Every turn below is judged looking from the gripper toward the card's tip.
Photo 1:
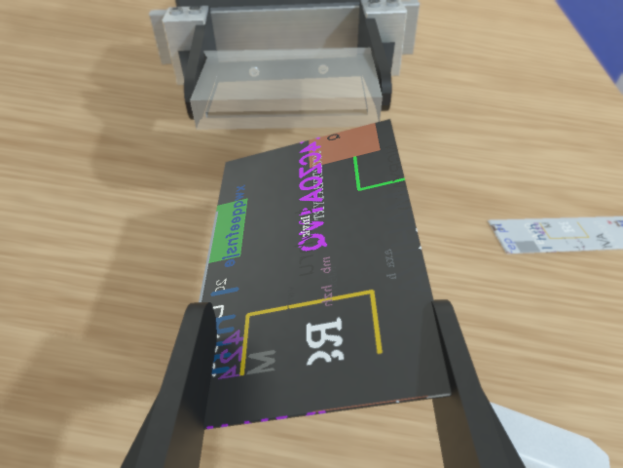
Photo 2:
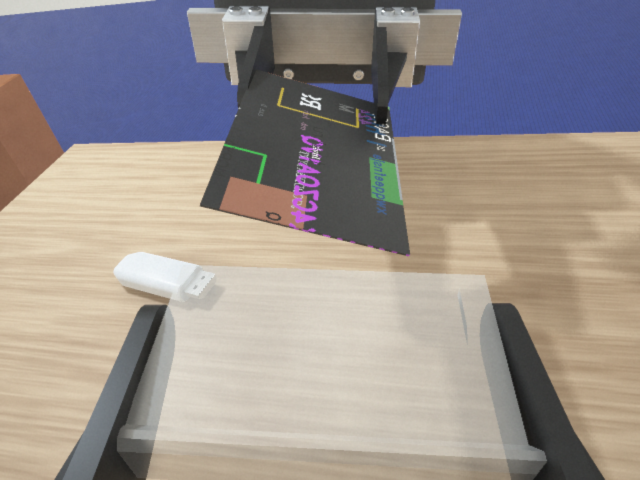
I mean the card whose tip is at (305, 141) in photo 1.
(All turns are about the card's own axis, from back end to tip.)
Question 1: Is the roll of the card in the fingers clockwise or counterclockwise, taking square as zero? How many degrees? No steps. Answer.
16° counterclockwise
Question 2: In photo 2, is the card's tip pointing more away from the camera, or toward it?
Toward
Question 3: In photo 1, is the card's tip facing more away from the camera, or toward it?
Away
